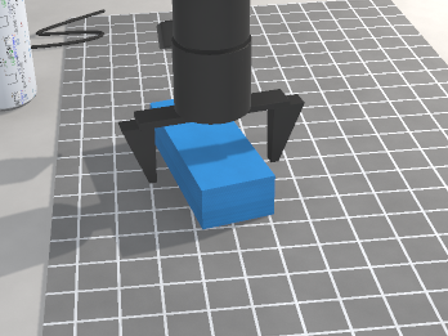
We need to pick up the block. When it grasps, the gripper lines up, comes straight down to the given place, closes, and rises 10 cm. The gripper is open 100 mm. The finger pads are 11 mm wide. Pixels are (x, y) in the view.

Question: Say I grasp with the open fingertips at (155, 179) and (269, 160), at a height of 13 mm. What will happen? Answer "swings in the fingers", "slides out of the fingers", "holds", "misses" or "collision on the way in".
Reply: holds
